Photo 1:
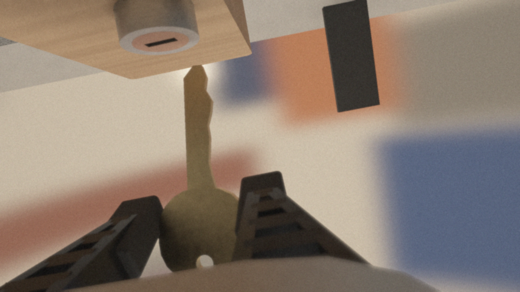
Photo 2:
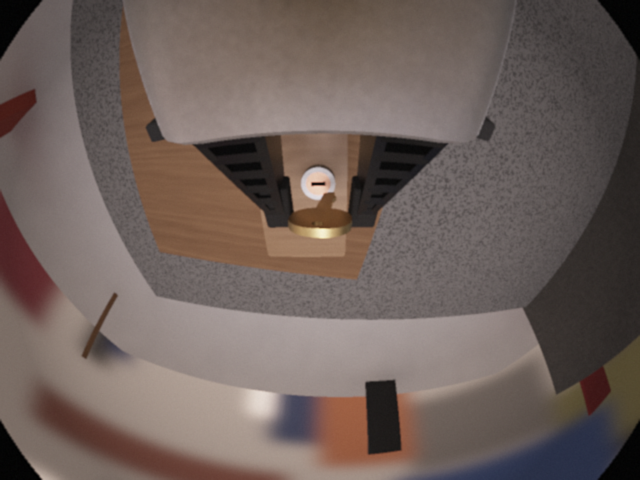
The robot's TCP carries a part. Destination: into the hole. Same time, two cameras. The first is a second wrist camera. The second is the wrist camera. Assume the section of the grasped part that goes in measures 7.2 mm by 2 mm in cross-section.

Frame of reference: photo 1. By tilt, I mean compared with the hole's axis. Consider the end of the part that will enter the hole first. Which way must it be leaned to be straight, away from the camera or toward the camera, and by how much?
Toward the camera, 4°
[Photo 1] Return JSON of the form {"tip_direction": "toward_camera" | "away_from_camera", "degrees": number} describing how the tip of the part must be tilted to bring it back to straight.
{"tip_direction": "toward_camera", "degrees": 4}
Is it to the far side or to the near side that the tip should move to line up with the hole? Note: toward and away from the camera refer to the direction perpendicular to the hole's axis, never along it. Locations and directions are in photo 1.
near side
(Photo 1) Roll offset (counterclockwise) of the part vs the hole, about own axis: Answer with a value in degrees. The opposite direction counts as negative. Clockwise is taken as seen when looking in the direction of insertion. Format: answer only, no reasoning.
-1
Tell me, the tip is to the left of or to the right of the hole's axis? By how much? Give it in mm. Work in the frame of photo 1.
right, 7.7 mm
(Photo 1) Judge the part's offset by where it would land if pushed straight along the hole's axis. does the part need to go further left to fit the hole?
yes
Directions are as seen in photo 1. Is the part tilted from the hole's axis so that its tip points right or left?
right
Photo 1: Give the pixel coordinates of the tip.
(198, 66)
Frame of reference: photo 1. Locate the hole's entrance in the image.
(161, 42)
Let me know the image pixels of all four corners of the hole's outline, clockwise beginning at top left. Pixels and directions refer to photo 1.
(143, 44), (174, 37), (178, 40), (148, 47)
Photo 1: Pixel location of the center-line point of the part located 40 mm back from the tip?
(205, 230)
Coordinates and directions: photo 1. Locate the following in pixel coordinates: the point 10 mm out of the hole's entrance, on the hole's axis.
(168, 83)
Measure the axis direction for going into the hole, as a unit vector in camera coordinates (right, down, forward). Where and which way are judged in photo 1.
[-0.17, -0.98, -0.02]
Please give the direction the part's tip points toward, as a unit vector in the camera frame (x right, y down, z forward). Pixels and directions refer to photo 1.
[-0.06, -0.99, 0.08]
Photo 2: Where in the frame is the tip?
(331, 193)
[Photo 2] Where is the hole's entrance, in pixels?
(318, 183)
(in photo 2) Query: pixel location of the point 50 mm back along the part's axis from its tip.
(316, 231)
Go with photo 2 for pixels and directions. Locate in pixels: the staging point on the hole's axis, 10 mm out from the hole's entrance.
(317, 190)
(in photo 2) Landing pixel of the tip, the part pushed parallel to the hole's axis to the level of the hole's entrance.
(331, 189)
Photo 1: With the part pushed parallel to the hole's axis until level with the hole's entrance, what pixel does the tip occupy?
(193, 40)
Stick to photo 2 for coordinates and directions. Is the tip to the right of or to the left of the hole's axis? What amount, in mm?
right, 7.2 mm
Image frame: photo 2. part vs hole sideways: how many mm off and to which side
7.2 mm, right
